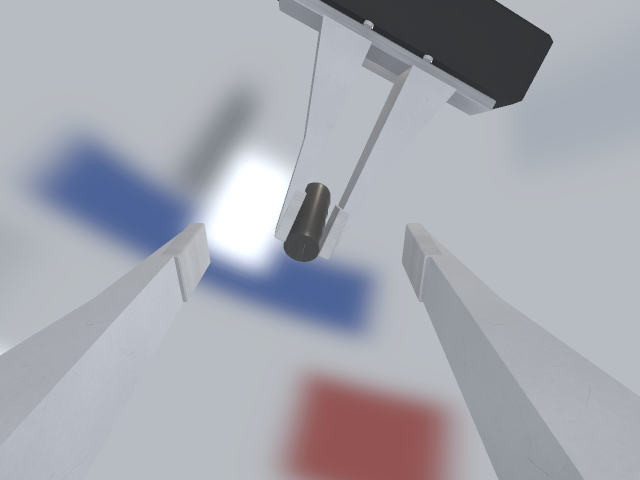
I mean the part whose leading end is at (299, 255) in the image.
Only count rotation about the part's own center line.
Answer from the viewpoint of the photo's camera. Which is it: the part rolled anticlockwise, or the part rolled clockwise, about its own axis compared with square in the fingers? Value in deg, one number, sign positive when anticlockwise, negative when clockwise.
+11
